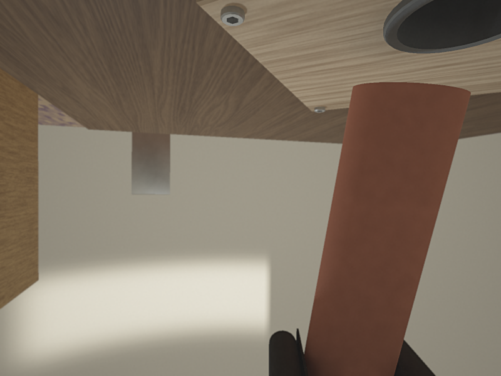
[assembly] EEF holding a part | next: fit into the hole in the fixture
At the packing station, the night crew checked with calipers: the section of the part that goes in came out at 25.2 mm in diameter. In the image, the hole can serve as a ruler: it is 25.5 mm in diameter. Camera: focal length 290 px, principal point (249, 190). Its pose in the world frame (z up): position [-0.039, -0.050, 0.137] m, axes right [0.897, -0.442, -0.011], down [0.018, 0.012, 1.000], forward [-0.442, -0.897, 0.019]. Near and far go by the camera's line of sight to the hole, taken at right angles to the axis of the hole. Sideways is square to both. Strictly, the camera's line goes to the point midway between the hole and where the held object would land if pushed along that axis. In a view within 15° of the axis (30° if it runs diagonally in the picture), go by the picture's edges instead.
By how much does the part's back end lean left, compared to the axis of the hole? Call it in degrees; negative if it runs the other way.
11
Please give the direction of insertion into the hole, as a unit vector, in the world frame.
[0.00, 0.00, -1.00]
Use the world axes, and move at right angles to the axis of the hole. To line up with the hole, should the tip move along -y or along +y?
+y
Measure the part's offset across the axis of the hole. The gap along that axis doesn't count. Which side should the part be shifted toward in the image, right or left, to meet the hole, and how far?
Right, 10.7 mm
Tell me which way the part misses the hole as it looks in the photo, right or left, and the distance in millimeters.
Left, 10.7 millimeters
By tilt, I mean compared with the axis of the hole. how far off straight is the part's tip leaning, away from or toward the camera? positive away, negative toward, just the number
-7°
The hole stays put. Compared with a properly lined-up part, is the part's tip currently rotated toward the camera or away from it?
The tip is rotated 7° toward the camera.
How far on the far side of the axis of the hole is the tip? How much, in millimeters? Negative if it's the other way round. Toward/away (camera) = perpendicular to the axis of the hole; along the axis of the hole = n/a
3.9
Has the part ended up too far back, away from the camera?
Yes
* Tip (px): (407, 91)
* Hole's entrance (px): (464, 21)
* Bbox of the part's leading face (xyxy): [352, 82, 470, 98]
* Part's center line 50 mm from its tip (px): (365, 277)
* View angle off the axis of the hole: 65°
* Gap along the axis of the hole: 11.8 mm
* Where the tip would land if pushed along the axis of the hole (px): (408, 41)
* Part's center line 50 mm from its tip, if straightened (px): (402, 296)
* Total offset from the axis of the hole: 11.4 mm
